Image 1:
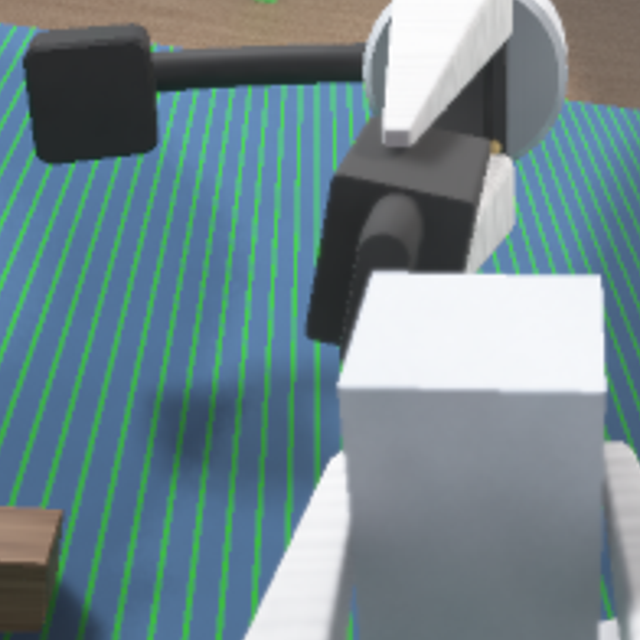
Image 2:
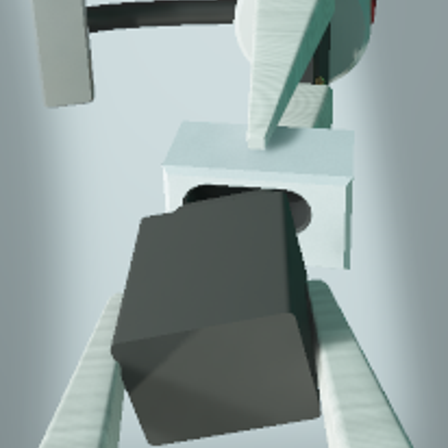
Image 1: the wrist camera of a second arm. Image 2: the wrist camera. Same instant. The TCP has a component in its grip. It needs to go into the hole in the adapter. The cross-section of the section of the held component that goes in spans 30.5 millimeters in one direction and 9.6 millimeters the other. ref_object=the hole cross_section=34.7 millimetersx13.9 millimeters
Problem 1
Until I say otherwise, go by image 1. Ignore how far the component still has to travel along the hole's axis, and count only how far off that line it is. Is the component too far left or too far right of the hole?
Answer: left

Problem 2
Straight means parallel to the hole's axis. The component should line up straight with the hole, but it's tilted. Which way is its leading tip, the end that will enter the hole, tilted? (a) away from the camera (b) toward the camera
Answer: b

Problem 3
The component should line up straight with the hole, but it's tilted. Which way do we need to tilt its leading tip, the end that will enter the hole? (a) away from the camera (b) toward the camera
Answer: a

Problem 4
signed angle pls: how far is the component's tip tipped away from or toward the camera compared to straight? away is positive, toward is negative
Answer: -8°

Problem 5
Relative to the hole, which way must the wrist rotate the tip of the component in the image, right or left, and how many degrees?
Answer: Right, 2 degrees

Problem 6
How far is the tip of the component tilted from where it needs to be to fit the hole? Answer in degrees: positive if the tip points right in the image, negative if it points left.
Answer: -2°
